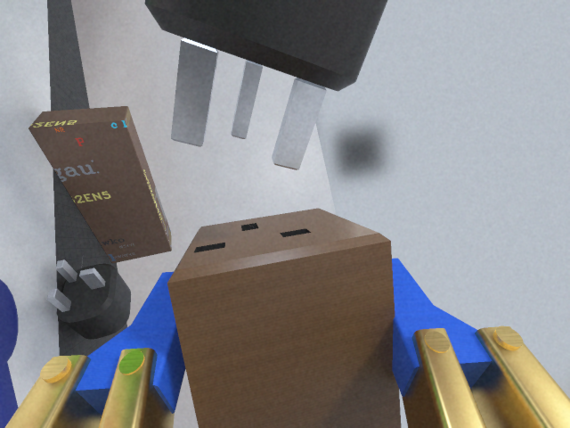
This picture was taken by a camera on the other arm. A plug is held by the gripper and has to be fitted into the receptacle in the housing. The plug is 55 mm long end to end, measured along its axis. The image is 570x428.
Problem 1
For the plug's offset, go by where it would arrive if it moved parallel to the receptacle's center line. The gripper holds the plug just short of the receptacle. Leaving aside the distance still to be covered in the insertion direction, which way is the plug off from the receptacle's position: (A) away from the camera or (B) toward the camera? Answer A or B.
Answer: B
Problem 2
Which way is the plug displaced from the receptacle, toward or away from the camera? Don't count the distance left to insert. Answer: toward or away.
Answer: toward
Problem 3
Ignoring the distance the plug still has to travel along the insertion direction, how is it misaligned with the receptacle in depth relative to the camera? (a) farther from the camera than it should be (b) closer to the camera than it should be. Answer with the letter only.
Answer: b
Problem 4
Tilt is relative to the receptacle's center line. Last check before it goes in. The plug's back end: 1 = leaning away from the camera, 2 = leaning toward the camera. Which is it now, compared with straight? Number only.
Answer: 2
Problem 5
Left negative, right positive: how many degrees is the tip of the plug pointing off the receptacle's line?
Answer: -21°
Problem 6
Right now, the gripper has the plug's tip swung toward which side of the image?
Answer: Left
